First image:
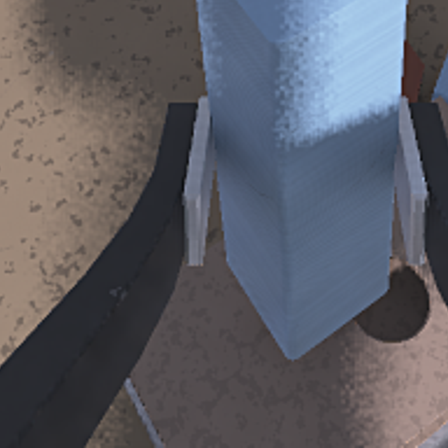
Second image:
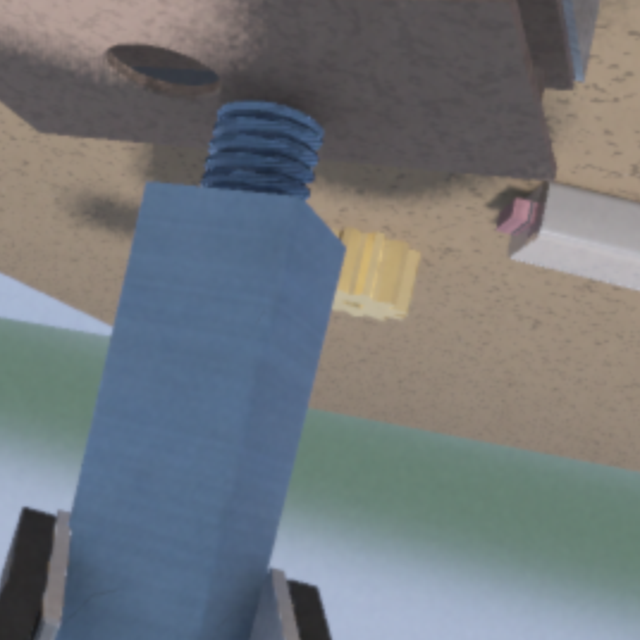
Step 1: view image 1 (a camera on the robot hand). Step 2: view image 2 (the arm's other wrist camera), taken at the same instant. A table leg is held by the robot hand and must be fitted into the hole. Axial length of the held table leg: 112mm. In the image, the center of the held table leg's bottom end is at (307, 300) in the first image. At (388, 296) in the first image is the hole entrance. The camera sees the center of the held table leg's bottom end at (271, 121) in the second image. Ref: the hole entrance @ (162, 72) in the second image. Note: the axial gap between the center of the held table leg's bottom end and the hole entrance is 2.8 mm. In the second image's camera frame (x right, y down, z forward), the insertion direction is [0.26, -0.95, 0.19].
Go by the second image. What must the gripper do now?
Move the table leg 16.8 mm left. Then guide it straight in.
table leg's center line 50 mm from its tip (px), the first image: (304, 188)
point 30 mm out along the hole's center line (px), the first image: (400, 237)
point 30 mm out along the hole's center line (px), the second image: (106, 271)
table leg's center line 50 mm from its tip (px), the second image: (189, 466)
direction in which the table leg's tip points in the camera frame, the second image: [0.24, -0.95, 0.18]
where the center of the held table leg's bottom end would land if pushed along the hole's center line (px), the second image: (275, 103)
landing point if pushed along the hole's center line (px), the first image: (307, 304)
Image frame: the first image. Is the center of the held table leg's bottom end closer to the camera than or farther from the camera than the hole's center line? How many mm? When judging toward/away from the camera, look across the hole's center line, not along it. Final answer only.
closer, 4.2 mm
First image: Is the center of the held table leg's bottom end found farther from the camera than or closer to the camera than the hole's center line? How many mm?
closer, 4.2 mm
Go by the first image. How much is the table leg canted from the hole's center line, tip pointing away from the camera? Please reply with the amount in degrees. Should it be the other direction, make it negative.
0
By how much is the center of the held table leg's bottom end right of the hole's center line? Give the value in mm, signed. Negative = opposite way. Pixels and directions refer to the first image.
-16.3
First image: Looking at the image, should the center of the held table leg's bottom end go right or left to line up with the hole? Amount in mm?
right, 16.3 mm
